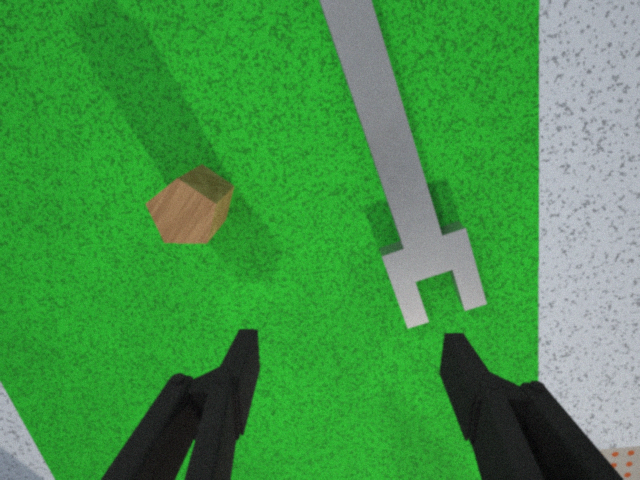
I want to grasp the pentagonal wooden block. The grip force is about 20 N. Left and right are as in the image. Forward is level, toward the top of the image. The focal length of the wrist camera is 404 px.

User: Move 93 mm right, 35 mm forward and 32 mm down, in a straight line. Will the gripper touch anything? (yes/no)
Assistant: no

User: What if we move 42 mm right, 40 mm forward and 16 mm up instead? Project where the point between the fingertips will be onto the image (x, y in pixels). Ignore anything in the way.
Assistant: (474, 287)

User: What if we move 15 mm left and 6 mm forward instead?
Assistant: (314, 338)

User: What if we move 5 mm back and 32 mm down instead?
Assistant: (346, 321)

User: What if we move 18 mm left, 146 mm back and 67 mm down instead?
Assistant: (315, 468)

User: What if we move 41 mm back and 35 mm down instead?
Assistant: (345, 376)

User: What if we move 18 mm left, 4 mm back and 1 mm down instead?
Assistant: (309, 356)
